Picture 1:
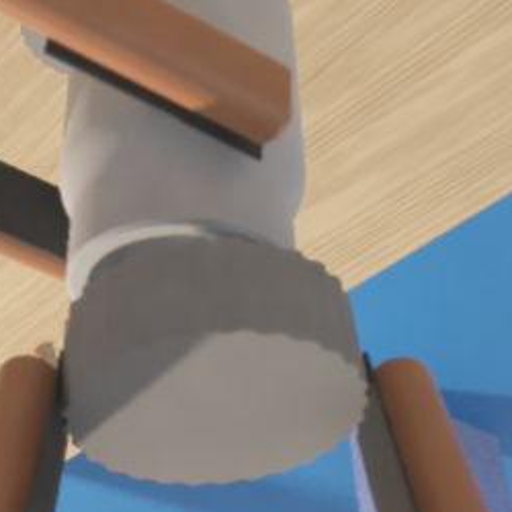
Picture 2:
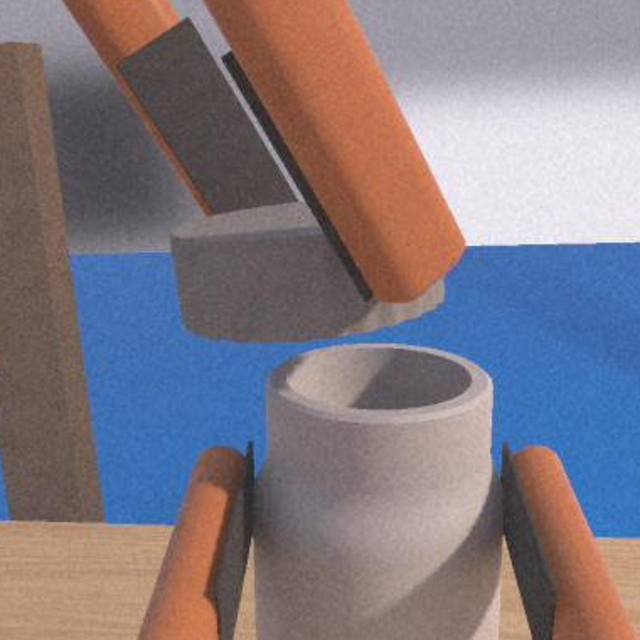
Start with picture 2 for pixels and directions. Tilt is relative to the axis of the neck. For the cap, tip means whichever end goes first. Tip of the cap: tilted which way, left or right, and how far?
6° to the right
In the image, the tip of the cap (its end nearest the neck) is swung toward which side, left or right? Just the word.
right
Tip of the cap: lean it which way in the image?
Left
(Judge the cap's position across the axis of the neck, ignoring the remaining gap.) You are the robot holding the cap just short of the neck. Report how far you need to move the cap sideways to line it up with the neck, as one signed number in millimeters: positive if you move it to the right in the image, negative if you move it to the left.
+12 mm
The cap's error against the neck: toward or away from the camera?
Toward
